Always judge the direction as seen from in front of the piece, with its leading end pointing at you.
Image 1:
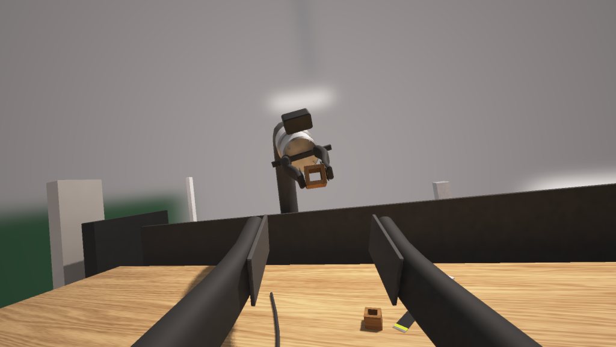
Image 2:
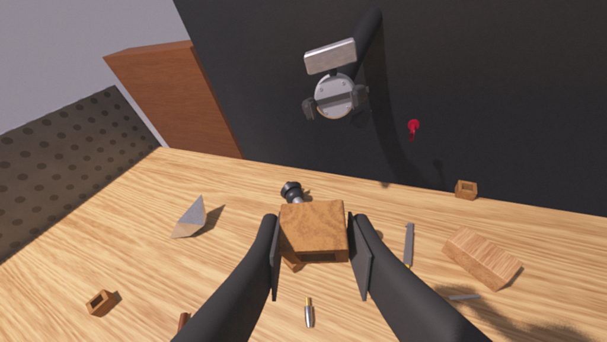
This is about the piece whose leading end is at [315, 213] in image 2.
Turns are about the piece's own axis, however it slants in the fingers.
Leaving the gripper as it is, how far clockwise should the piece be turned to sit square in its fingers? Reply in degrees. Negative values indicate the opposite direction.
-11
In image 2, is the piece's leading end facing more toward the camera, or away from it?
away
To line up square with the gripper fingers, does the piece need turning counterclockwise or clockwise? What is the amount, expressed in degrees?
11° counterclockwise
